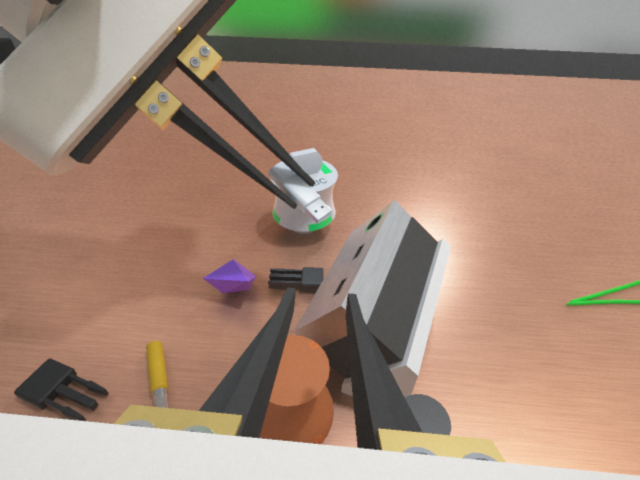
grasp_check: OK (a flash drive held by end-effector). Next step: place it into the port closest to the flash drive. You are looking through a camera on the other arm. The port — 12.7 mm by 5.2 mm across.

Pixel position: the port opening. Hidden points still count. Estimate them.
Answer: (358, 251)

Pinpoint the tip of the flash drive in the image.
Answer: (324, 217)

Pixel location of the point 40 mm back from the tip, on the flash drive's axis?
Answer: (284, 177)

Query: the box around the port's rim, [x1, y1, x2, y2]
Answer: [352, 243, 364, 259]

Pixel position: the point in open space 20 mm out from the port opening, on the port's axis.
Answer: (336, 230)

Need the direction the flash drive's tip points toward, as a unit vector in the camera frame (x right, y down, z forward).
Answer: [0.66, 0.68, -0.32]

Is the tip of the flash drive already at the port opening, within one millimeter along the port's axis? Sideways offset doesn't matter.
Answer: no

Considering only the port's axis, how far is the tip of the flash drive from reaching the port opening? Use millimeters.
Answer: 30.6 mm

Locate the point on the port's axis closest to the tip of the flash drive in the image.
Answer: (323, 218)

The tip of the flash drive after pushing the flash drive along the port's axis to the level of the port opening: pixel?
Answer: (359, 249)

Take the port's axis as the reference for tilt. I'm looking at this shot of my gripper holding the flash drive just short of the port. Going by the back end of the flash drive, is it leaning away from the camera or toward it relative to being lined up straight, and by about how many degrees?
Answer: Away from the camera, 28°

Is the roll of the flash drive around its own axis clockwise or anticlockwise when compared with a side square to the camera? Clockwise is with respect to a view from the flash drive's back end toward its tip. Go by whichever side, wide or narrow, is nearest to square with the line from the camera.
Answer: anticlockwise

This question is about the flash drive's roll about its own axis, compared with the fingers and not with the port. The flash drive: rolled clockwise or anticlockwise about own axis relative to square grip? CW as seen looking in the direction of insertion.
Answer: anticlockwise

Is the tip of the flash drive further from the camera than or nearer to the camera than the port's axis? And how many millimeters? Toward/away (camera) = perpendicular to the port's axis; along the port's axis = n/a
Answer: Can't tell exactly from this view: somewhere between 8.0 mm nearer and 3.0 mm further. I'd look again from closer, or from another side.
